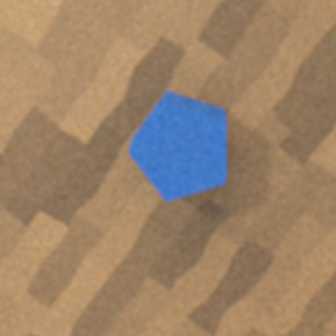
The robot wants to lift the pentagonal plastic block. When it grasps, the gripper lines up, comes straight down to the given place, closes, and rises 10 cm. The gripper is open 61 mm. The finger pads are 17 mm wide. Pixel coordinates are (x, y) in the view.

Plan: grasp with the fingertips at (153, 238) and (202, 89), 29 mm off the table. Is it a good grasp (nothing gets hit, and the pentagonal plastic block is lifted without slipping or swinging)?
No
